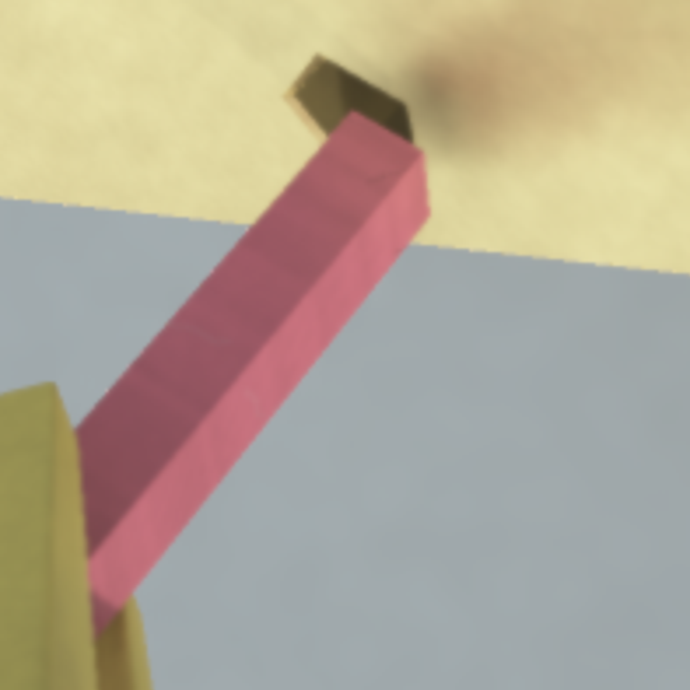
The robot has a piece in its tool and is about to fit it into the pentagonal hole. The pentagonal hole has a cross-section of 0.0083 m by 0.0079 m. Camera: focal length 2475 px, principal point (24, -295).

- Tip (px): (377, 168)
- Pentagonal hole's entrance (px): (354, 122)
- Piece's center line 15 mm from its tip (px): (231, 344)
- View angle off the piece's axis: 49 deg
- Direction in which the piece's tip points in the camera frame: [0.58, -0.46, 0.67]
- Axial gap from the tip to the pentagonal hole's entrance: 0.3 cm
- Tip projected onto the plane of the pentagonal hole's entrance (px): (406, 133)

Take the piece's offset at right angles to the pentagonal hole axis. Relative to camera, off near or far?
Near

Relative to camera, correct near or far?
Far

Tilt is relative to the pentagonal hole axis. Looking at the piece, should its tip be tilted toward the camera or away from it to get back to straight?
toward
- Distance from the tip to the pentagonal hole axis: 0.4 cm
